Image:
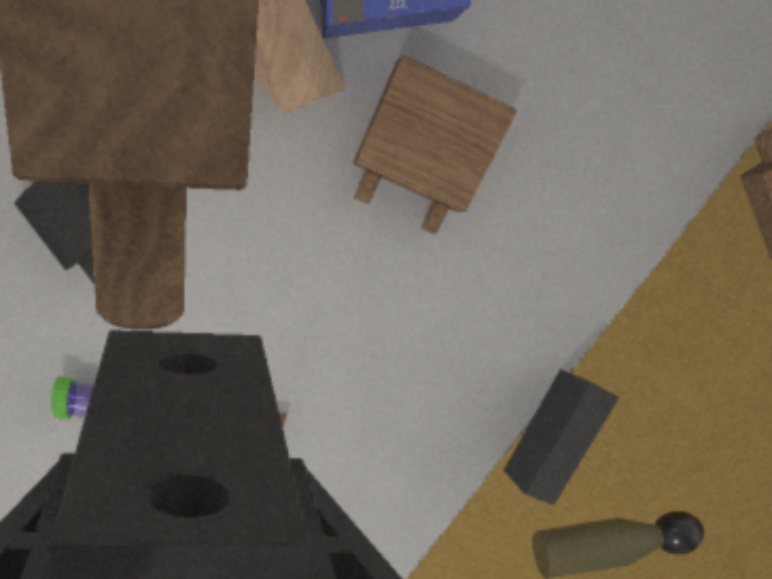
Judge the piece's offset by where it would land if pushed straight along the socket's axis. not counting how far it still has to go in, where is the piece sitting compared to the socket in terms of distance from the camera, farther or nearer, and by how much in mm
farther, 3.7 mm

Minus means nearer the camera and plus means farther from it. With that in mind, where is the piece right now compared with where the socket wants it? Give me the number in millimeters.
+3.7 mm

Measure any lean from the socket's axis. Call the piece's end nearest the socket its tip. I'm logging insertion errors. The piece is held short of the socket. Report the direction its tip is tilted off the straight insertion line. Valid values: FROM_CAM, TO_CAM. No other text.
FROM_CAM

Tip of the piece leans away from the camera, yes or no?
Yes

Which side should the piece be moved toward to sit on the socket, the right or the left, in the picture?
right

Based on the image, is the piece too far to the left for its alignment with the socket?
Yes

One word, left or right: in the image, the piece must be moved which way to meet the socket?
right
